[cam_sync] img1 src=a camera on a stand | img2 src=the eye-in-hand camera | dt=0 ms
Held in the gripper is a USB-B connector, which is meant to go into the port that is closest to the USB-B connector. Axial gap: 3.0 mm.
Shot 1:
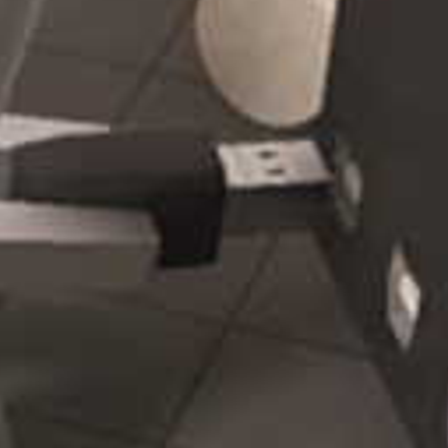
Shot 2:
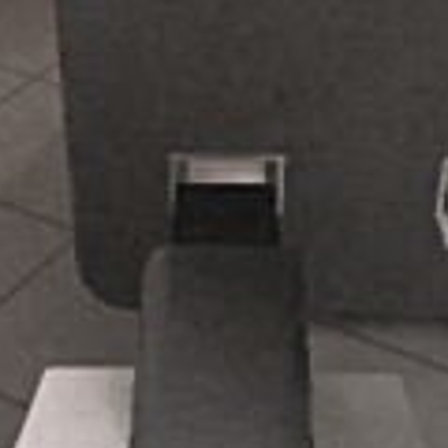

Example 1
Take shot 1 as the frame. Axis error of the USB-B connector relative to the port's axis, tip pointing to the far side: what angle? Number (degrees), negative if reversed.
0
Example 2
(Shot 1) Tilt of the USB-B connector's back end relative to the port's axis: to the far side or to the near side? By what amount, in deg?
0 deg
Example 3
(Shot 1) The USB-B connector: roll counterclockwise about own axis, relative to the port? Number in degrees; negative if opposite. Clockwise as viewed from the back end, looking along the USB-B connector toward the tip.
0
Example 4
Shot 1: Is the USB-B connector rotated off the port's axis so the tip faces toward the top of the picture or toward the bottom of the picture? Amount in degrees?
0 deg
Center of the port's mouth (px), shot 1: (346,187)
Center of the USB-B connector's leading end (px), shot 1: (319,189)
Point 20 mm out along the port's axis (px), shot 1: (166,199)
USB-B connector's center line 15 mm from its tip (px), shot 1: (184,197)
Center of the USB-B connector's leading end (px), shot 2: (225,220)
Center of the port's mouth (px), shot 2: (226,200)
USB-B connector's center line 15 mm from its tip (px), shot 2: (223,338)
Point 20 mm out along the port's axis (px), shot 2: (222,357)
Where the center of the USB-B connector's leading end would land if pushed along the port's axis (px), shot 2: (226,199)
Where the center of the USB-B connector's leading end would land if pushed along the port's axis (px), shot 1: (346,187)
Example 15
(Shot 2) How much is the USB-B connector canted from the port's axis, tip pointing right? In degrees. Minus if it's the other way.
0
